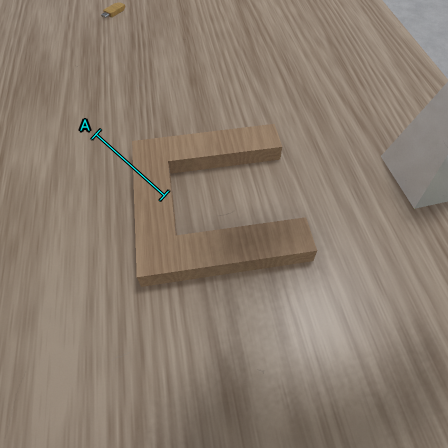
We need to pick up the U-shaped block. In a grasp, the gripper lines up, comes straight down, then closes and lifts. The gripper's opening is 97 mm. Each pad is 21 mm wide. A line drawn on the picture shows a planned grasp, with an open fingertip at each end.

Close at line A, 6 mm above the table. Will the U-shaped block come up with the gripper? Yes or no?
No
